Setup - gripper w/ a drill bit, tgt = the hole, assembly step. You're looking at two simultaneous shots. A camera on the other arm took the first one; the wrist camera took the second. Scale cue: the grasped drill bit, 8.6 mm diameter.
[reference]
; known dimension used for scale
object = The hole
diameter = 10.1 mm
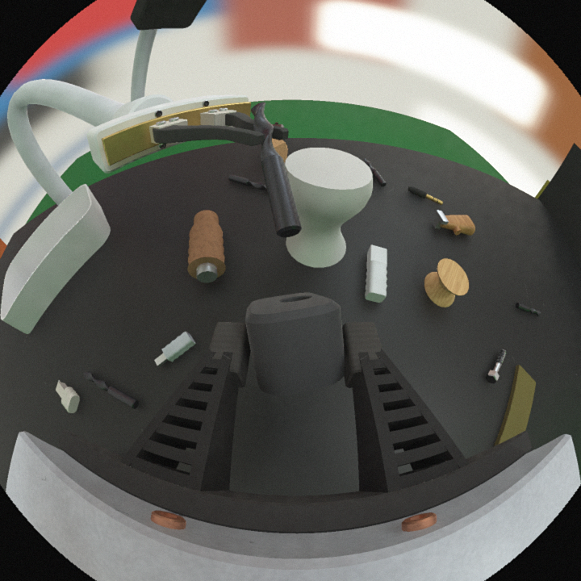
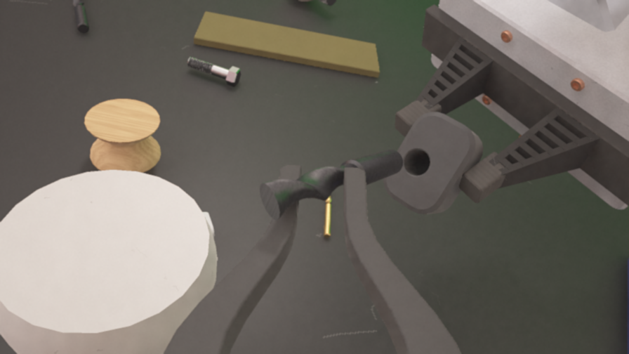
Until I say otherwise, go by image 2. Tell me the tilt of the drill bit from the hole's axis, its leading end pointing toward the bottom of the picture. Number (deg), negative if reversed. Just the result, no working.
-12
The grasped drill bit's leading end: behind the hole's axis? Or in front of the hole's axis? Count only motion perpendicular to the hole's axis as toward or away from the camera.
Behind
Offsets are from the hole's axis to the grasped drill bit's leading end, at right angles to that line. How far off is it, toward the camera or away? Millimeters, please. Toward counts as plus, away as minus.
-2 mm
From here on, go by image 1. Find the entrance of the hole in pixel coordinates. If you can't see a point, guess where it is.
[295, 298]
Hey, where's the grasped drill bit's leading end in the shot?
[289, 233]
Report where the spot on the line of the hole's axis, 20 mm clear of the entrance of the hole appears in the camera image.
[286, 236]
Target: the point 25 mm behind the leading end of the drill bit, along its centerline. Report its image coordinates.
[275, 174]
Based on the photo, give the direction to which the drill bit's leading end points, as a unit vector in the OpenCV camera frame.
[0.21, 0.97, -0.10]
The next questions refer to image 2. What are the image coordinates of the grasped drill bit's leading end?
[392, 161]
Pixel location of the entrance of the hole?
[416, 162]
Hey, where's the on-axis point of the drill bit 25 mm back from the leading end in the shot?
[360, 171]
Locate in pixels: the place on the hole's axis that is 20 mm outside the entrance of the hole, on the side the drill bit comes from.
[401, 157]
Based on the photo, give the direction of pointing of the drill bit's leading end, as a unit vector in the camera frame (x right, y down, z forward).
[0.51, -0.15, 0.85]
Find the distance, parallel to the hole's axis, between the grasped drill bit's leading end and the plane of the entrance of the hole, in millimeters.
21 mm
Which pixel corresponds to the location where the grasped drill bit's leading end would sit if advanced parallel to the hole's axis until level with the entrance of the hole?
[409, 166]
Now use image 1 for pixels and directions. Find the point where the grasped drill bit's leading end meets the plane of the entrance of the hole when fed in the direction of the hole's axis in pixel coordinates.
[298, 297]
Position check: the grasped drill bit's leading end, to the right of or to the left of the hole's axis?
Right
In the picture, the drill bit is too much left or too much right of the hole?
Too much right
